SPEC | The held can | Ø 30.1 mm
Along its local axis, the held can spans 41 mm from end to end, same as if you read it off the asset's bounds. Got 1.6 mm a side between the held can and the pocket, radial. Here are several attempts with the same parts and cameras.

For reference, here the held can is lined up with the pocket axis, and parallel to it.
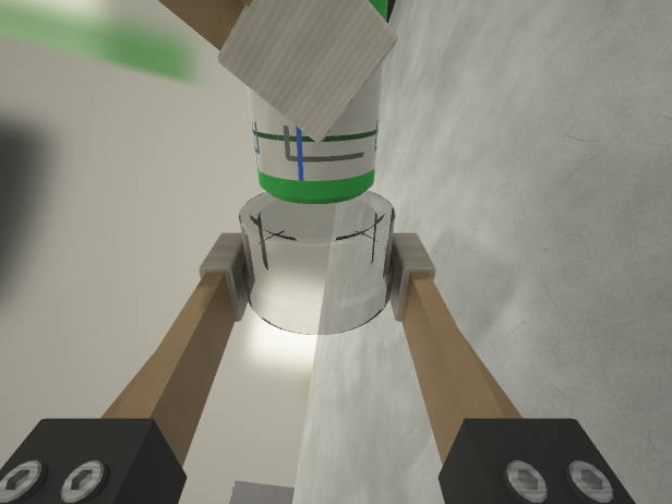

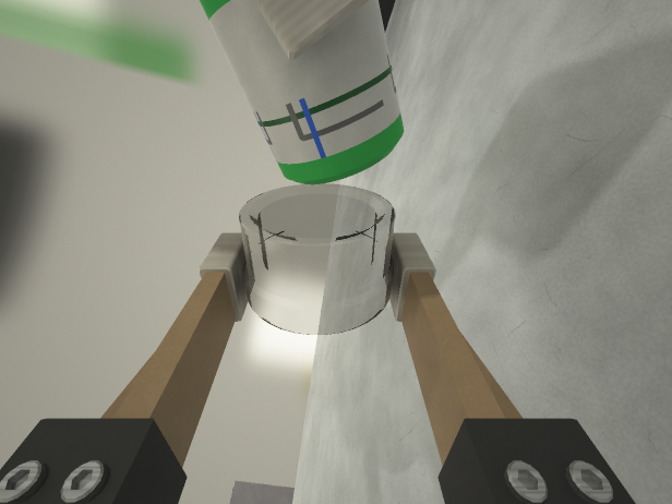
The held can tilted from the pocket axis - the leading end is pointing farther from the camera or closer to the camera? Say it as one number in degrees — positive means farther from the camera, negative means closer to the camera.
7

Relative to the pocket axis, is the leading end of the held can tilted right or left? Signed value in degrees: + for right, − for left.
20

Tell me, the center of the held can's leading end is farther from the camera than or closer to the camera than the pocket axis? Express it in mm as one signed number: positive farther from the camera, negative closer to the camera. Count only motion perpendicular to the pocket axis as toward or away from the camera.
-4
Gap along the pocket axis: 15 mm

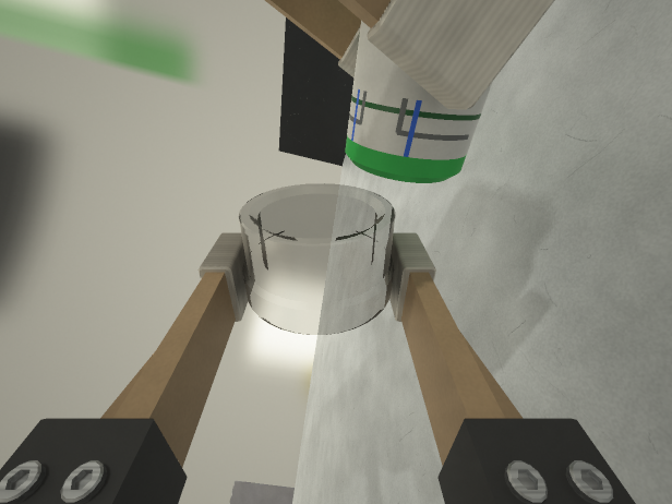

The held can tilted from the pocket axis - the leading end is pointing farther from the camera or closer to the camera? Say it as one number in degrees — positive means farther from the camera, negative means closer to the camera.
3

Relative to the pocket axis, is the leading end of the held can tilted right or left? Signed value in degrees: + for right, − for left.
-6

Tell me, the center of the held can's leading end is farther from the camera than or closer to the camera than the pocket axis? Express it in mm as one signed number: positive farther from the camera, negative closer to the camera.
5
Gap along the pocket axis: 11 mm

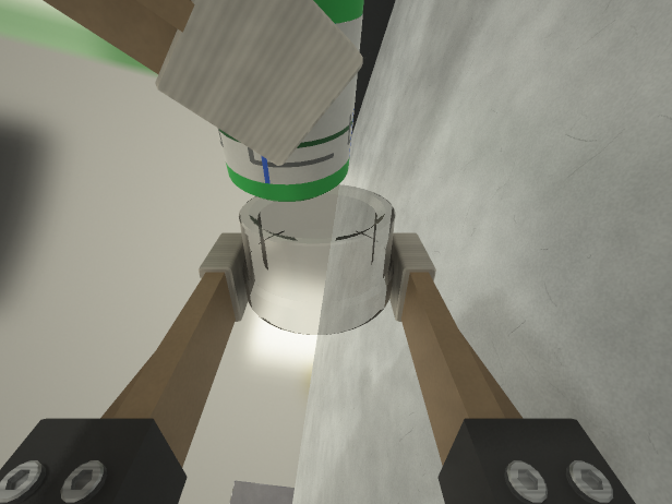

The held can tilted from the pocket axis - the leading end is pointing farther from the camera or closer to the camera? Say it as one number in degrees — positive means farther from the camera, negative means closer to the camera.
17

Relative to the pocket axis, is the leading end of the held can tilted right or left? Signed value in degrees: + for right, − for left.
0

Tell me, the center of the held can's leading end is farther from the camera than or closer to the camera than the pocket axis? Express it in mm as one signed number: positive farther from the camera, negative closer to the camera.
0
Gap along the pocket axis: 10 mm

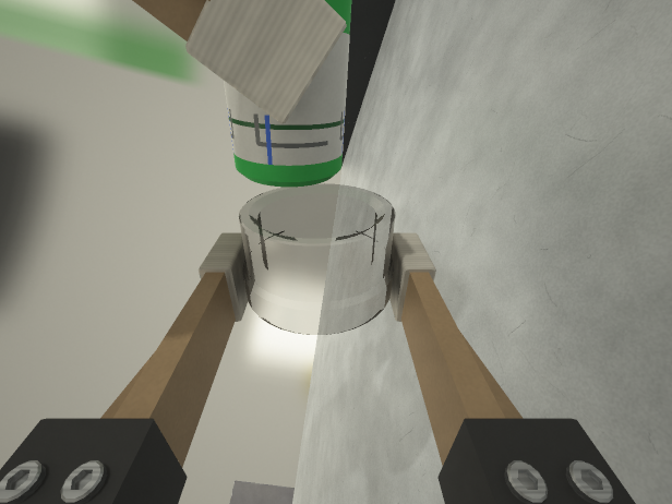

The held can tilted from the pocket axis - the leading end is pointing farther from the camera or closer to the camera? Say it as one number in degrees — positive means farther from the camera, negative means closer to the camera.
2

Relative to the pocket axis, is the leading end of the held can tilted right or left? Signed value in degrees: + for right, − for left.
-2

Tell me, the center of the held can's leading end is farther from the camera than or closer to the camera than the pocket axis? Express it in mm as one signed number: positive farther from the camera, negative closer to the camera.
10
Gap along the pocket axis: 8 mm

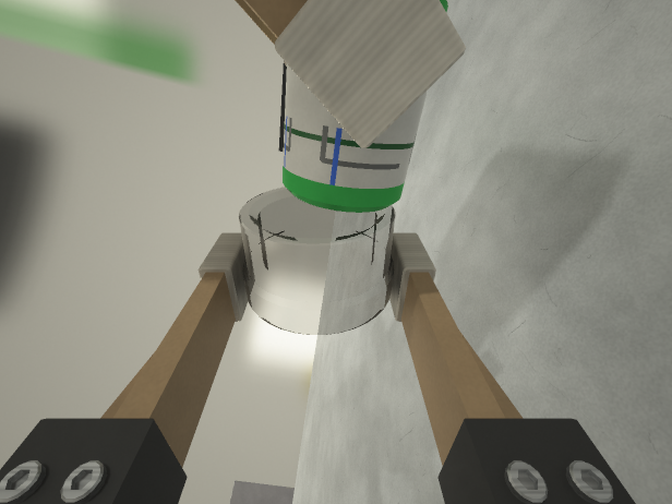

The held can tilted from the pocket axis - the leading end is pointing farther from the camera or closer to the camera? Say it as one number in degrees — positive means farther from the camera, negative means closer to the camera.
-1

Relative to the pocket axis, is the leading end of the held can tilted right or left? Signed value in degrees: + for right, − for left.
-7

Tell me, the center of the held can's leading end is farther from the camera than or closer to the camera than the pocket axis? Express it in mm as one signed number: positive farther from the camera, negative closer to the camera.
-4
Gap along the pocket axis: 6 mm

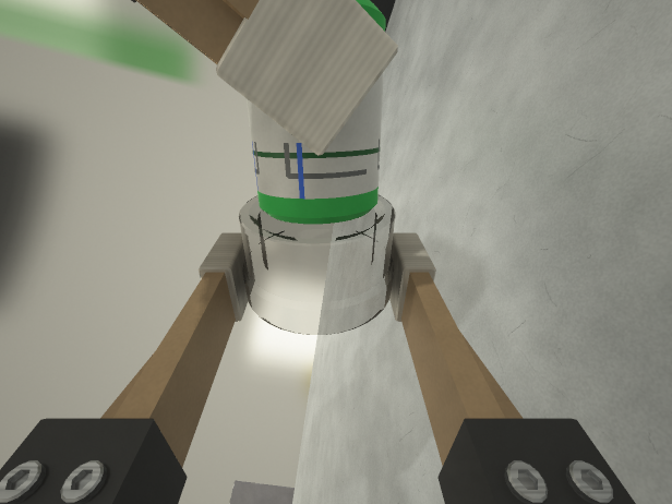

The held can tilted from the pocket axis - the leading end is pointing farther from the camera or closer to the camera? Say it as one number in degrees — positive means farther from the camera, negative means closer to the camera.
-7

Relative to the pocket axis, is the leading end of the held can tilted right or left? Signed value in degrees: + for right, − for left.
1

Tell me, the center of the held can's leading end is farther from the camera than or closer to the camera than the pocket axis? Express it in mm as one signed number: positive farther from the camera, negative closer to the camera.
-5
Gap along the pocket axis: 2 mm
